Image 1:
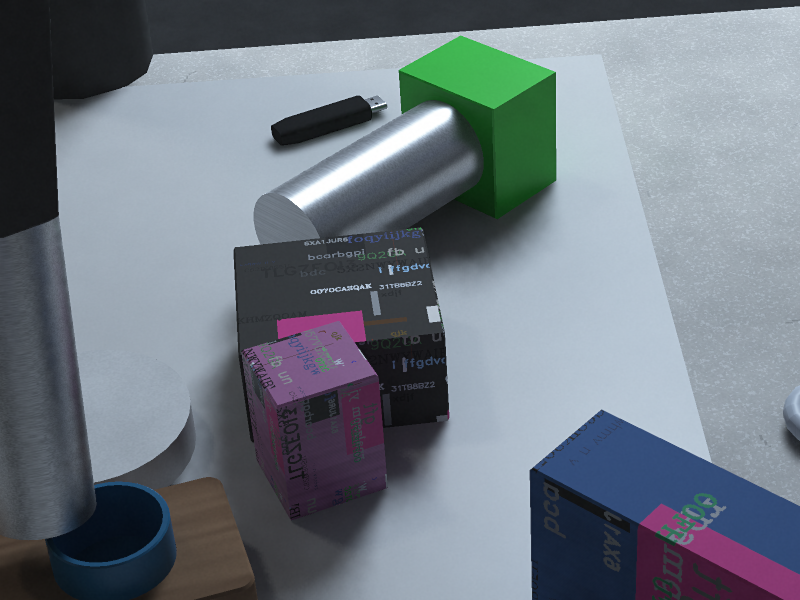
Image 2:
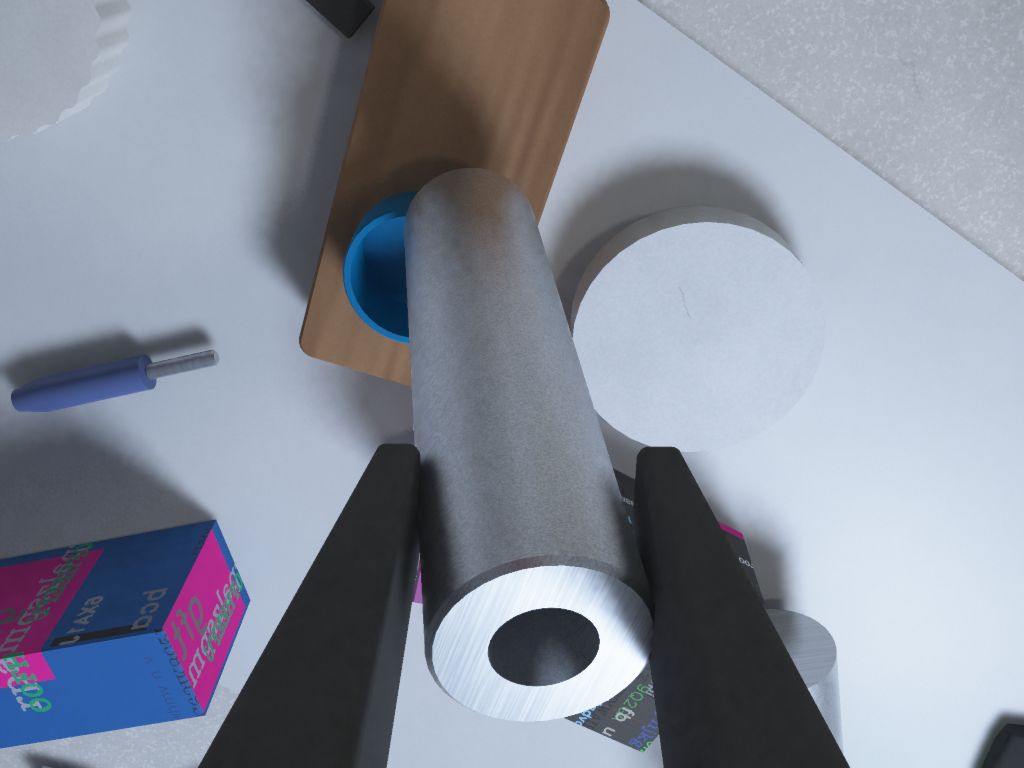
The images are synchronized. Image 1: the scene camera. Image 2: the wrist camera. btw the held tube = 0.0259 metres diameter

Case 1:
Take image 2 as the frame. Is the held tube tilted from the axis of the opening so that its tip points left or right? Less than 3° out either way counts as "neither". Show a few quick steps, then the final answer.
Tip at (470, 230)
50 mm back along its center line: (494, 365)
If it were straight, that would be at (451, 332)
The difference has a component of 50.0 px right
At about 6.47 px/mm, that's 50.0 / 6.47 = 7.7 mm
Its tail end leans asin(7.7 / 50) = 9° that way, so its tip points left
So: left
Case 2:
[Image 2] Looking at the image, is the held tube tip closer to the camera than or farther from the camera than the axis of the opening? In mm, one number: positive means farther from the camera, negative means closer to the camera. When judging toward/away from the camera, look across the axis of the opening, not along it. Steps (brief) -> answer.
Image 2: tip at (470, 230), opening at (415, 278)
Image 1: tip at (41, 509), opening at (107, 522)
Let g be the gap along the axis, d the offset away from image 2's camera, and s the offset to the right in image 2
s ≈ 8.4 mm
In image 2 it looks -12.2 mm out along the axis: 0.37 g + 0.93 d - 0.05 s = -12.2
In image 1 it looks 6.6 mm out along the axis: 0.74 g + 0.06 d + 0.67 s = 6.6
Solving: g = 2.4 mm, d = -13.6 mm
So: -13.6
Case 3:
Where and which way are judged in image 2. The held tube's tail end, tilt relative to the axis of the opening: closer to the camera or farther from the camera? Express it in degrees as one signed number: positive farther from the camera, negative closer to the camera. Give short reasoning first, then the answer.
Tip at (470, 230)
50 mm back along its center line: (494, 365)
If it were straight, that would be at (451, 332)
The difference has a component of 24.6 px farther from the camera
At about 5.89 px/mm, that's 24.6 / 5.89 = 4.2 mm
Its tail end leans asin(4.2 / 50) = 5° that way, so its tip points closer to the camera
So: 5
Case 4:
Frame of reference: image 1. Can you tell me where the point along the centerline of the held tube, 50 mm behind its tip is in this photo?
(14, 322)
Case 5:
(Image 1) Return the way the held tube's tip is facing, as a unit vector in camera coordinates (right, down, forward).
[0.03, 0.90, 0.44]
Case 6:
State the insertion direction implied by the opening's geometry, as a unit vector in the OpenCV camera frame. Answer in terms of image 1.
[0.06, 0.81, 0.59]
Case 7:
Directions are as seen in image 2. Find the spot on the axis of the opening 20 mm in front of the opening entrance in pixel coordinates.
(403, 316)
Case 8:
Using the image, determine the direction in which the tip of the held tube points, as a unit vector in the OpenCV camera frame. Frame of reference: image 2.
[-0.11, -0.55, 0.83]
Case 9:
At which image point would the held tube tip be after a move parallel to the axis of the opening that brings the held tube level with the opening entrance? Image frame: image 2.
(470, 226)
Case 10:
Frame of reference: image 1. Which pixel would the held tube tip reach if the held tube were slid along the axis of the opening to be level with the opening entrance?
(43, 516)
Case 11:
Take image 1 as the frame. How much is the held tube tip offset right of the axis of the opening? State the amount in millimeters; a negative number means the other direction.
-14.2
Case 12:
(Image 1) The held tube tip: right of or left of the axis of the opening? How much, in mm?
left, 14.2 mm
